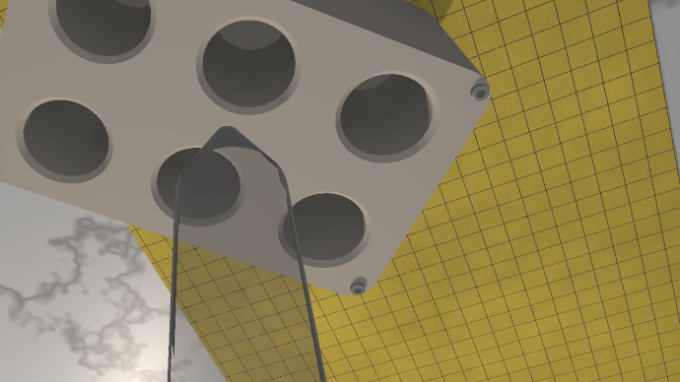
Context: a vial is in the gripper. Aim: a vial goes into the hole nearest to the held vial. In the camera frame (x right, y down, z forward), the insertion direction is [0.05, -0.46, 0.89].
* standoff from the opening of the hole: 43.1 mm
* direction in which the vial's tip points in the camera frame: [-0.04, -0.55, 0.83]
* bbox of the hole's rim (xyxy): [202, 21, 295, 109]
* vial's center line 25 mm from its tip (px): (231, 196)
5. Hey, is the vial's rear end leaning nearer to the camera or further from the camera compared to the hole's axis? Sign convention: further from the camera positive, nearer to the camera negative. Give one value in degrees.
6
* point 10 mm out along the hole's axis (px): (248, 79)
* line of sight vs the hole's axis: 21 deg
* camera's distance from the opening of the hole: 20.5 cm
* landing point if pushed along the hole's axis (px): (233, 75)
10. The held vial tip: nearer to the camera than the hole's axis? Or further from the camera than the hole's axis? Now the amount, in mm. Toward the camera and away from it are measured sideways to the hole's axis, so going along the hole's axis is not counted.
3.1 mm further
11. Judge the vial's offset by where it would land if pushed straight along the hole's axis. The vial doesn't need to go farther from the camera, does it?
No, it doesn't.
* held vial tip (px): (227, 136)
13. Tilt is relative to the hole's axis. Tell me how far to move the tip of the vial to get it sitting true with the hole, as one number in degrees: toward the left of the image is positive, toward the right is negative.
-6°
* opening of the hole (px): (248, 67)
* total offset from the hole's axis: 5.8 mm
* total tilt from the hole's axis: 8 deg
